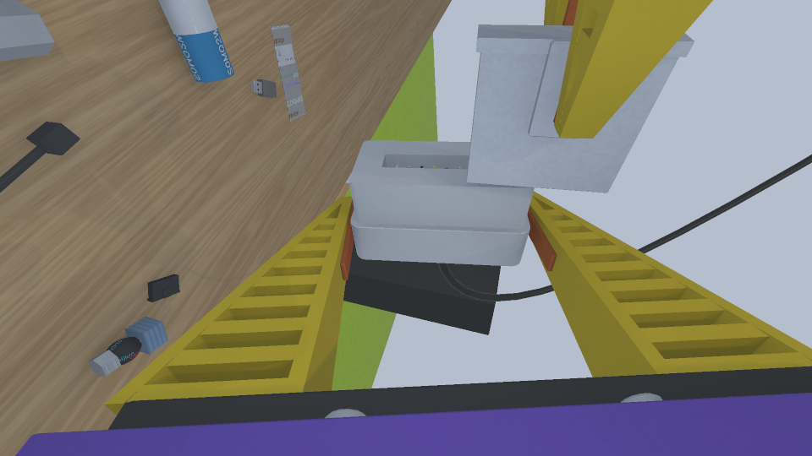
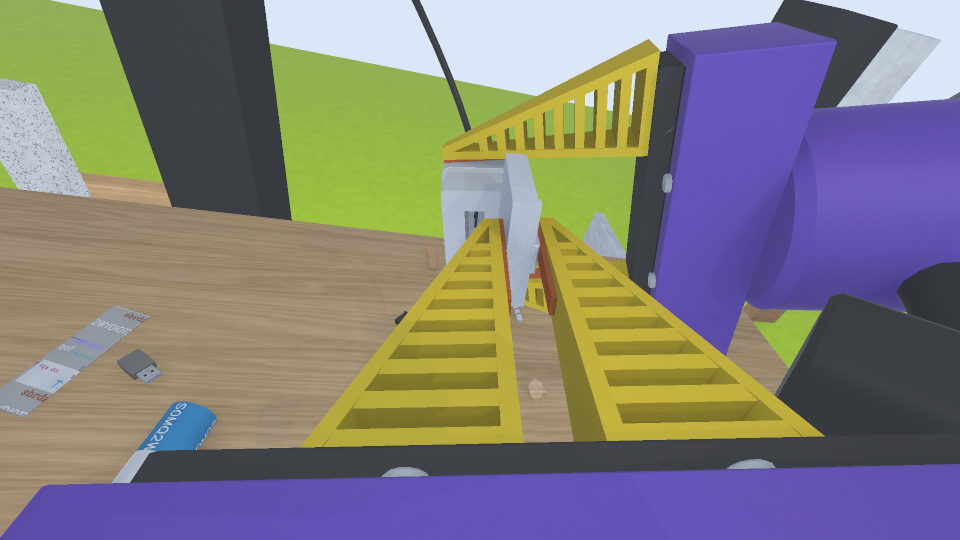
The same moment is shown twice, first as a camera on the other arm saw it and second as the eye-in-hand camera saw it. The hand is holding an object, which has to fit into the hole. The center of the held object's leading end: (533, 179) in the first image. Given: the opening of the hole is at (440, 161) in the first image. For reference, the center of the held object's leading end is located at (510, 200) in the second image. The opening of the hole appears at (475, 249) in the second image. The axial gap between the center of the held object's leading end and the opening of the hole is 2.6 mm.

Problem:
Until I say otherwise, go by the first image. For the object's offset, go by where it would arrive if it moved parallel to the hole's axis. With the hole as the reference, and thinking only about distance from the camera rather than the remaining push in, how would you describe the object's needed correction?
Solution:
Further from the camera
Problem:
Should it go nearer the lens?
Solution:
No
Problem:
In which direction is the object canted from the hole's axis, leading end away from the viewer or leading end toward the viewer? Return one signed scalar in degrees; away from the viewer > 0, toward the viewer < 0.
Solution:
+4
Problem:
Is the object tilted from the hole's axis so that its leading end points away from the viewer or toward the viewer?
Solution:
Away
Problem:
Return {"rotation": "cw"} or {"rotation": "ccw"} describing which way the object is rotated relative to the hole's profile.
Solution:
{"rotation": "cw"}
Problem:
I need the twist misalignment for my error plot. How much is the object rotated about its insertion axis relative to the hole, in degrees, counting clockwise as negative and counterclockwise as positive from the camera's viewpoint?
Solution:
-4°
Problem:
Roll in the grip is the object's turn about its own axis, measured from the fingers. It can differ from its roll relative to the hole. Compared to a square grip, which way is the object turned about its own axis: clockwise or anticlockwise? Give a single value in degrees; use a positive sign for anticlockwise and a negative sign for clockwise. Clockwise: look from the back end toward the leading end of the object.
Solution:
-4
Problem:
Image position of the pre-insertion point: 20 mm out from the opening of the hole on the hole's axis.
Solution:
(443, 74)
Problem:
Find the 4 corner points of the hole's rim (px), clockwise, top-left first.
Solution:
(385, 154), (498, 156), (500, 170), (381, 167)
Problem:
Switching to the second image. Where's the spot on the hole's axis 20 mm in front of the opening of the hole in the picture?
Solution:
(470, 292)
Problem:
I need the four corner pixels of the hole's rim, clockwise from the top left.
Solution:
(464, 211), (484, 211), (484, 282), (467, 282)
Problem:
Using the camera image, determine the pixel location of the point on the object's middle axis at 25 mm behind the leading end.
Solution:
(517, 253)
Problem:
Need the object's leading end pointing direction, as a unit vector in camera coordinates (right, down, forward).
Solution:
[-0.02, -0.61, 0.79]
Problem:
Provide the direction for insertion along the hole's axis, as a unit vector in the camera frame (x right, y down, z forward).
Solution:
[0.05, -0.61, 0.79]
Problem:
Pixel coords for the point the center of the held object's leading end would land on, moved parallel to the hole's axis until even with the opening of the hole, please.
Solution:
(510, 195)
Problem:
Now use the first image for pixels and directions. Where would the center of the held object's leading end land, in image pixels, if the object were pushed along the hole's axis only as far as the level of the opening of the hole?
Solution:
(531, 189)
